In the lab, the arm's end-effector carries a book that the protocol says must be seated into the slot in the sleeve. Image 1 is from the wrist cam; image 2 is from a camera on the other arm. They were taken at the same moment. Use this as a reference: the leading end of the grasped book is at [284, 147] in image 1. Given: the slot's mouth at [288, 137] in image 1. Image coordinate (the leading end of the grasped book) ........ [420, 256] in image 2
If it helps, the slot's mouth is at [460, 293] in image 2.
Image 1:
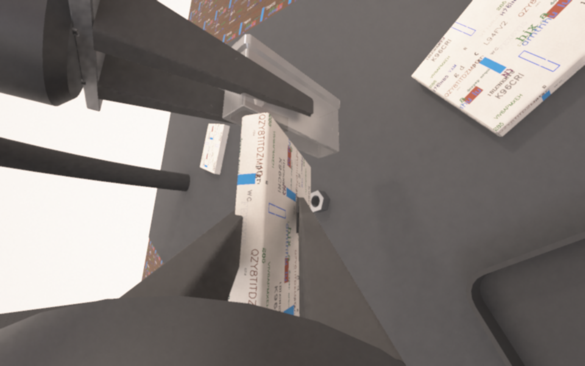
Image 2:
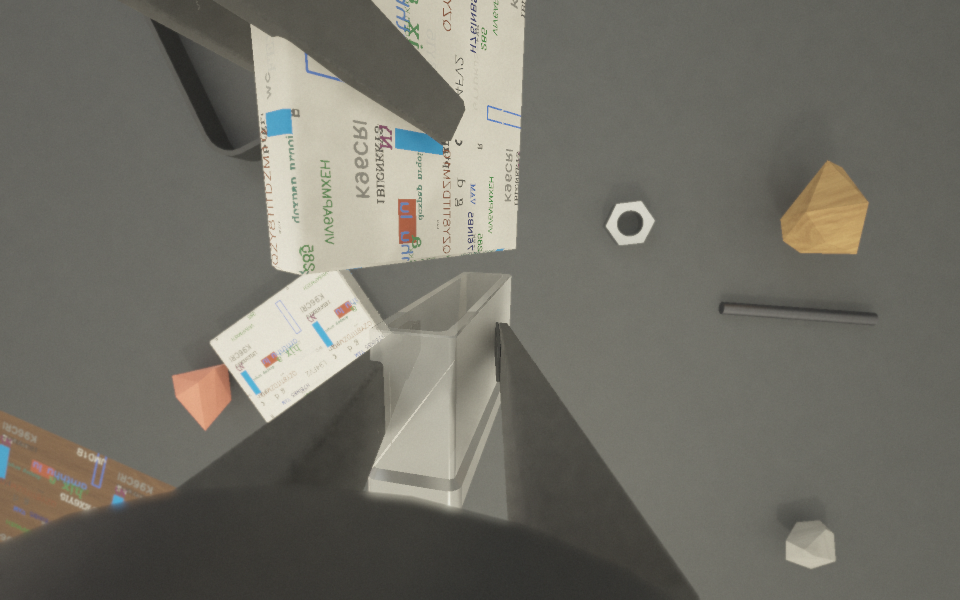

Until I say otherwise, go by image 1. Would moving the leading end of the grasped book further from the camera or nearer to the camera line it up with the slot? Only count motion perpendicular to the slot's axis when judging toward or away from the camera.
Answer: further

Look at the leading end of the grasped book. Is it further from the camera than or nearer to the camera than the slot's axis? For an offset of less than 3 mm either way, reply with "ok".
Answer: nearer

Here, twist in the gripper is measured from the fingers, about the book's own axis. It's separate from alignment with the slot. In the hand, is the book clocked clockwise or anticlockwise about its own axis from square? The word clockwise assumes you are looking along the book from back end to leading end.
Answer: anticlockwise

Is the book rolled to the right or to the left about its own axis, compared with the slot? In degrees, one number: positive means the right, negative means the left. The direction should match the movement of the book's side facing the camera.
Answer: 27

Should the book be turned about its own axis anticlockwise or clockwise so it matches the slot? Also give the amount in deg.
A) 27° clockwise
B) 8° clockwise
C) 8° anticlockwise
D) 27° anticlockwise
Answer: D
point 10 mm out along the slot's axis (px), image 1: [288, 153]
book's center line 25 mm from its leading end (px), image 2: [419, 157]
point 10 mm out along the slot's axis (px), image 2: [460, 259]
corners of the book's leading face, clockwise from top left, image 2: [273, 268], [488, 246], [515, 248], [300, 275]
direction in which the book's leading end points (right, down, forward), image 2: [-0.02, 0.97, 0.22]
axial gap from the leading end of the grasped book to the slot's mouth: 0.012 m
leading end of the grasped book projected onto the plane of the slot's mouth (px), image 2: [421, 300]
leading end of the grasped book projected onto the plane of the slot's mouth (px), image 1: [284, 127]
